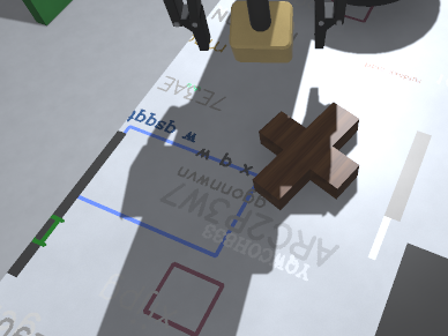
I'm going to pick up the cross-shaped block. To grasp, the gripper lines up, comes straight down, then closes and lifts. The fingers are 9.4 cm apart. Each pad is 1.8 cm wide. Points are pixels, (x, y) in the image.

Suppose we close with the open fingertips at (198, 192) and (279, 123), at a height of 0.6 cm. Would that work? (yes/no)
no
